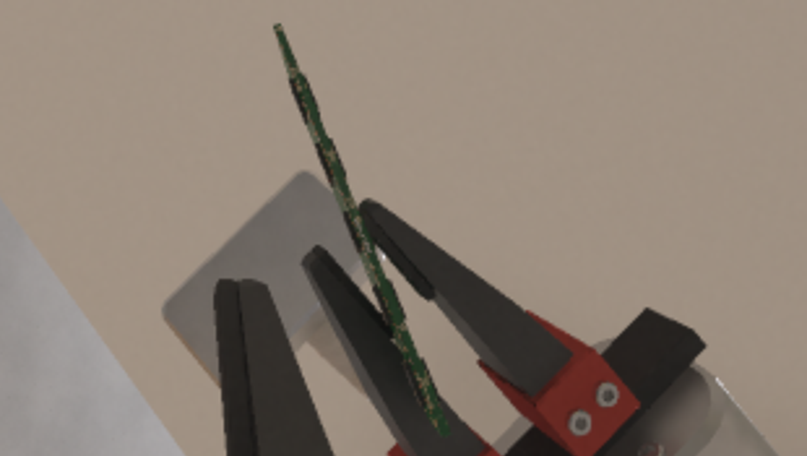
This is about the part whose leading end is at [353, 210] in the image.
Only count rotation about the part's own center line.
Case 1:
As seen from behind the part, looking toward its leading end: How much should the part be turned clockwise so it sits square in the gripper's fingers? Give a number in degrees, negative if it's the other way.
23

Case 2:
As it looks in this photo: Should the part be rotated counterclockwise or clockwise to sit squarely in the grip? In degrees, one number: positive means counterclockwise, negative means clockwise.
23
